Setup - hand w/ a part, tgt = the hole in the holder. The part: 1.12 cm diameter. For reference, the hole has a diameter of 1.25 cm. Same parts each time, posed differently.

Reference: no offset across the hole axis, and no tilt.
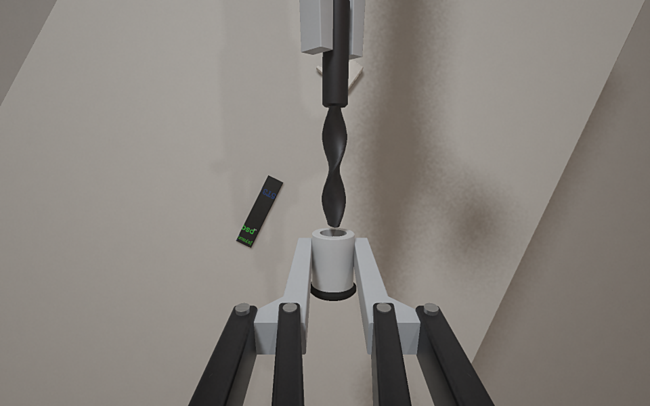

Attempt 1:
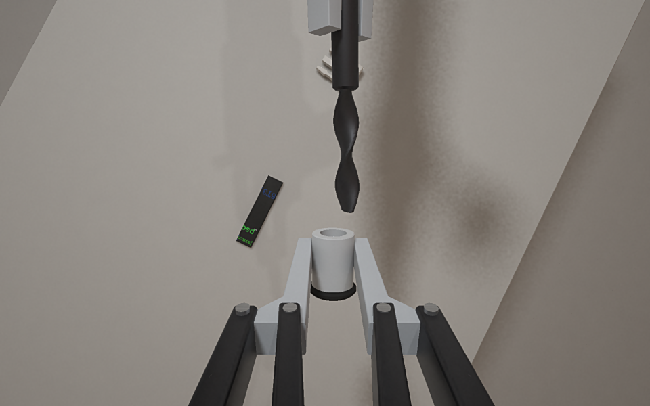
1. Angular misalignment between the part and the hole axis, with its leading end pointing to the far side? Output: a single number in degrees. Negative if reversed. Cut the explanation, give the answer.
2
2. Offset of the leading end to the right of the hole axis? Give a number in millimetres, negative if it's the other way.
6.3
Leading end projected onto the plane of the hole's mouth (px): (347, 233)

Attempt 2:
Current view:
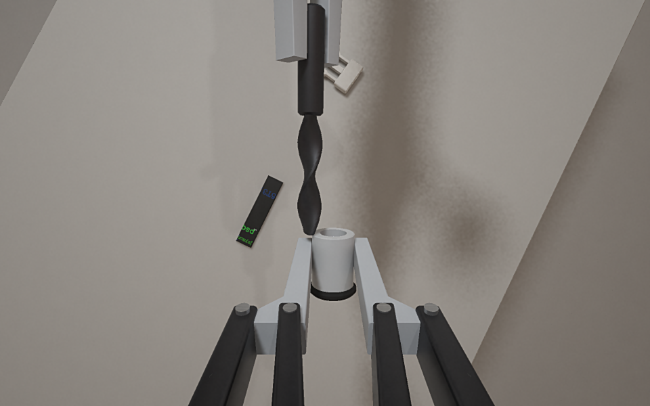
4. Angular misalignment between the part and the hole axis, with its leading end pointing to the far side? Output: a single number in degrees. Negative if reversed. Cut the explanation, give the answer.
1
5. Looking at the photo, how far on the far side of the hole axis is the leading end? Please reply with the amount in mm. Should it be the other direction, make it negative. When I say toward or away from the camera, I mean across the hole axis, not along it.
0.1
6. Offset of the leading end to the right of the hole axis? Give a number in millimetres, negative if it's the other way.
-11.2
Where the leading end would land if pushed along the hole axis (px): (309, 232)

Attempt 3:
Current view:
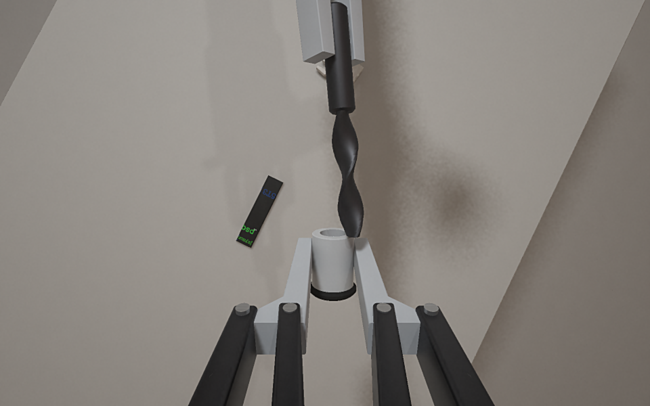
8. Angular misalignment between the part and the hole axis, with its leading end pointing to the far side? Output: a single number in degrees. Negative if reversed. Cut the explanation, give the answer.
-6
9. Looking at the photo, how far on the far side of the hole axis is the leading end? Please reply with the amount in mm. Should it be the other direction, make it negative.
-10.1
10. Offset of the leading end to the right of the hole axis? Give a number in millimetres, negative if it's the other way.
8.7
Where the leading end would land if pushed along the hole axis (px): (352, 239)

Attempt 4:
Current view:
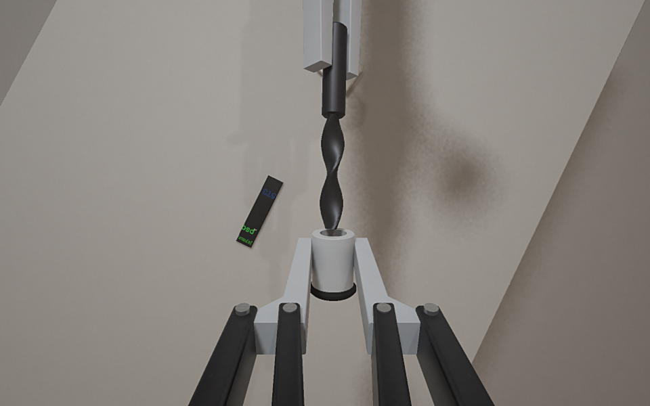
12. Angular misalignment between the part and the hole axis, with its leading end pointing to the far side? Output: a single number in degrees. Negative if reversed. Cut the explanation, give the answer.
-12
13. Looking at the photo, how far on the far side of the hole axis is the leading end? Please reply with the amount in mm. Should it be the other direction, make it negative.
1.6
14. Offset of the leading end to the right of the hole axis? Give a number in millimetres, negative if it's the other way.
-1.2
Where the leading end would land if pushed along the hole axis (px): (330, 231)

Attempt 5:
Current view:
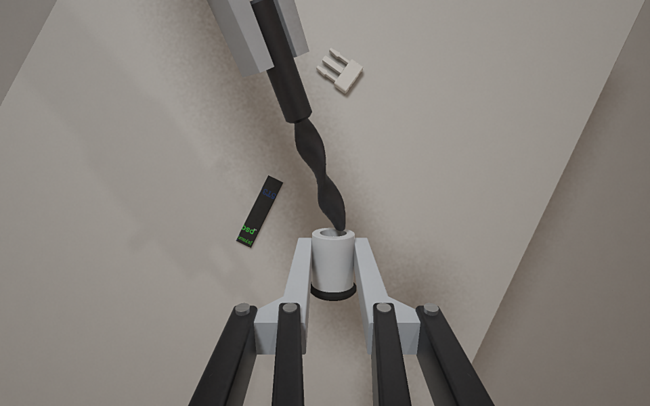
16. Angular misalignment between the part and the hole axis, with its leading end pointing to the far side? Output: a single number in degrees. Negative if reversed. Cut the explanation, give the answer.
18
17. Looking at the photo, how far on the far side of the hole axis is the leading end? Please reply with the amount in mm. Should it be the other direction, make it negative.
1.8
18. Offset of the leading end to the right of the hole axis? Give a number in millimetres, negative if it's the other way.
2.8
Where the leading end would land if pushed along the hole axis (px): (339, 231)

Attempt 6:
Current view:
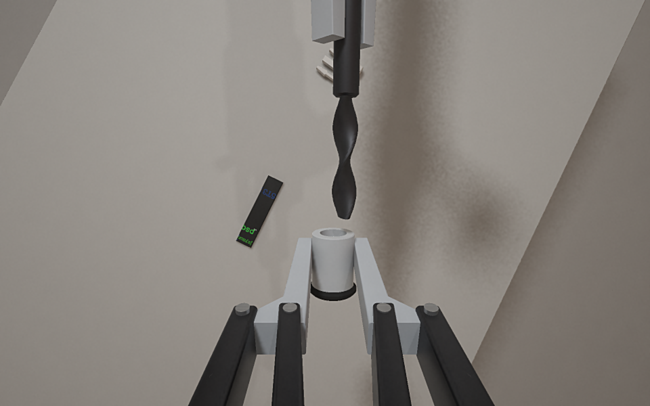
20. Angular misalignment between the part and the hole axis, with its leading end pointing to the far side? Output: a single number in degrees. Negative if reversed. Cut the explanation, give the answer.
0
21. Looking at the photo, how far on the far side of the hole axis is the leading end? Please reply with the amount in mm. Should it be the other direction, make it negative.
-1.2
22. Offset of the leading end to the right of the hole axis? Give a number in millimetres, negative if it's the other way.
4.6
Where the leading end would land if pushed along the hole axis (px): (343, 233)
